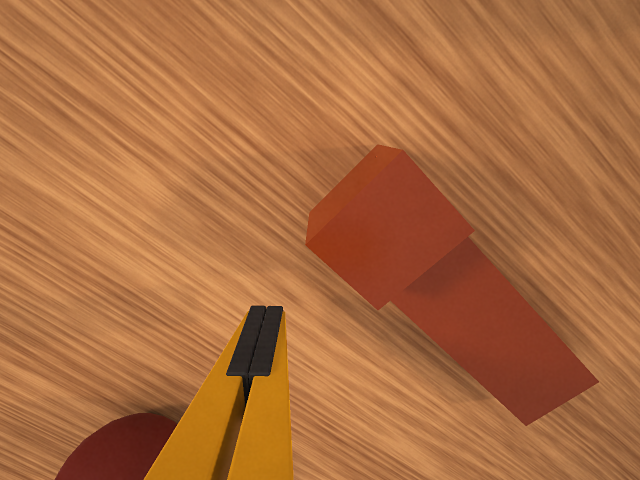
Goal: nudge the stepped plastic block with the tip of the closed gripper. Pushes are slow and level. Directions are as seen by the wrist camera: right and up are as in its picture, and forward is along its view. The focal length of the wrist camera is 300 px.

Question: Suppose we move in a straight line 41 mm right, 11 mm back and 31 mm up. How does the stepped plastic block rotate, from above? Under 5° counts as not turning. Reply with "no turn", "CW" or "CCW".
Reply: CW

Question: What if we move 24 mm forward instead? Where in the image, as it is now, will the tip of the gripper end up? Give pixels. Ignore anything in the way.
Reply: (276, 311)
